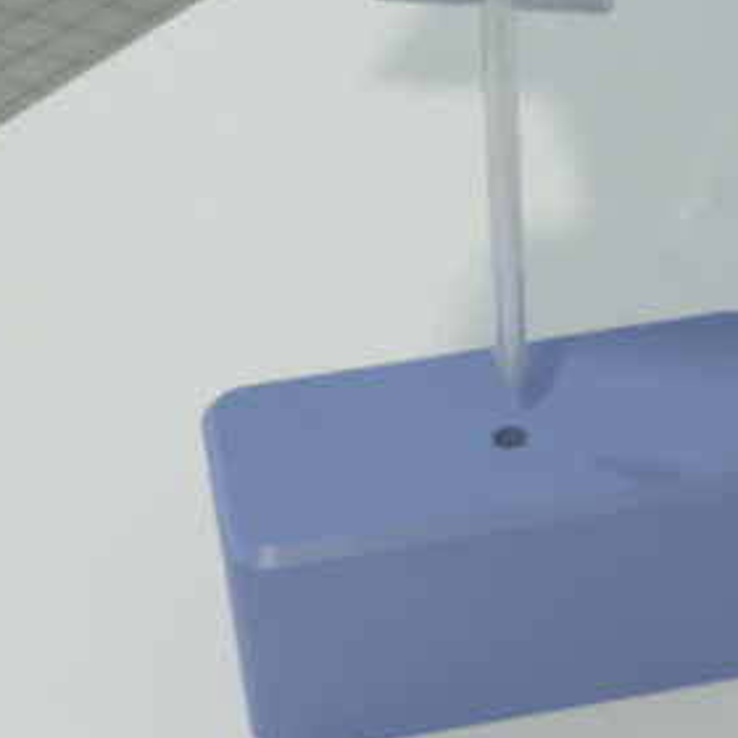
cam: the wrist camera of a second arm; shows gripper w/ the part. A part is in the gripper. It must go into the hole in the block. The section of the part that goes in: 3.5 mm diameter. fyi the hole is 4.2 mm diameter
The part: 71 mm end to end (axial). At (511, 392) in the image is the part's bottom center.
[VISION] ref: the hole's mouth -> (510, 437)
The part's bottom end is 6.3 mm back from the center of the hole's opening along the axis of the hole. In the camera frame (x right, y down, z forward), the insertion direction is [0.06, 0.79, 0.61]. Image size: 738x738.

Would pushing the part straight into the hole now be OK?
Yes. It's lined up and straight, so guide it straight in.
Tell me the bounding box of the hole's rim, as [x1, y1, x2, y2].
[491, 426, 529, 448]
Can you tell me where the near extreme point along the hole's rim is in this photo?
(510, 448)
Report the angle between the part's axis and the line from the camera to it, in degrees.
54.0
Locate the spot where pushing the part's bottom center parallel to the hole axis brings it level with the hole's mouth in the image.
(513, 437)
